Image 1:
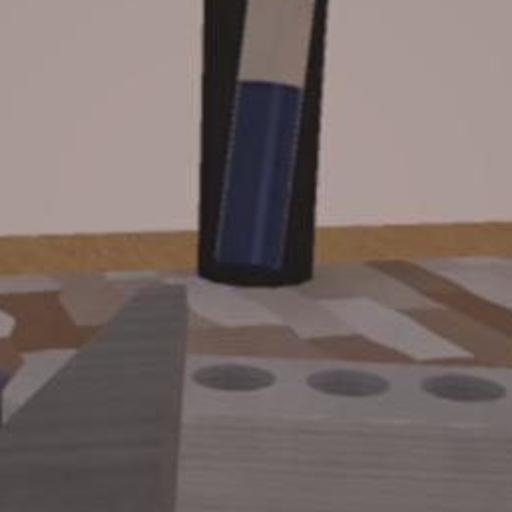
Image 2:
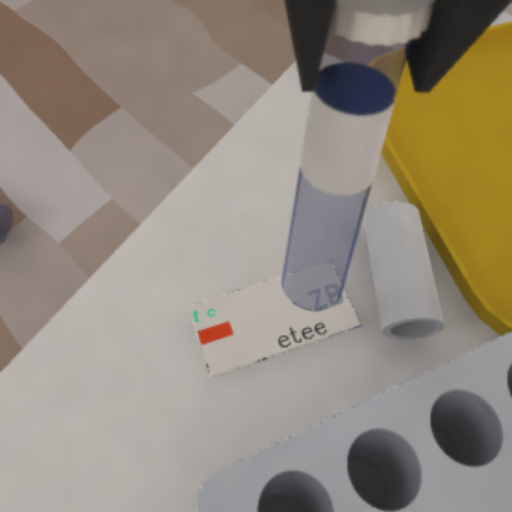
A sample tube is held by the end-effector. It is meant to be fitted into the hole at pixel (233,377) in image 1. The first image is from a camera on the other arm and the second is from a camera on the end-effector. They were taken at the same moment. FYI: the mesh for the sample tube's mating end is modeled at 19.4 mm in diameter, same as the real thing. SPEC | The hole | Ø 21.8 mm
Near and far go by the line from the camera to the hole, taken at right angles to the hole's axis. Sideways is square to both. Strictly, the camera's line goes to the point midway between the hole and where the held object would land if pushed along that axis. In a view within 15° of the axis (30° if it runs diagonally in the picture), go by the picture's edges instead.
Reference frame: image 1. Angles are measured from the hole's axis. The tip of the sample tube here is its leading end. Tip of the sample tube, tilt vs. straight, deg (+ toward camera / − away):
10°

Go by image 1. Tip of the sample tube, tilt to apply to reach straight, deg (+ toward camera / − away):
-10°
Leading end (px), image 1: [247, 265]

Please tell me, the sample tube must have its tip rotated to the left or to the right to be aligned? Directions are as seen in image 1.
To the right.
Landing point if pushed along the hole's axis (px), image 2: [304, 306]
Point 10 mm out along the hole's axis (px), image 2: [391, 462]
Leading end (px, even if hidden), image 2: [311, 285]
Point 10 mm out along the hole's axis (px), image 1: [235, 339]
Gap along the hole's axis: 18.1 mm
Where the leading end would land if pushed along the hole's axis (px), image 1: [245, 323]

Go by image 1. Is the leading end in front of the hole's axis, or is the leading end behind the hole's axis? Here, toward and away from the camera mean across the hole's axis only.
Behind

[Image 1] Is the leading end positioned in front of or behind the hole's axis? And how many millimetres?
Behind, 52.3 mm
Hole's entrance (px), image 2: [384, 468]
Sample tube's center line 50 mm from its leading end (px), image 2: [334, 177]
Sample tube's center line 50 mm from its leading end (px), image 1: [268, 99]
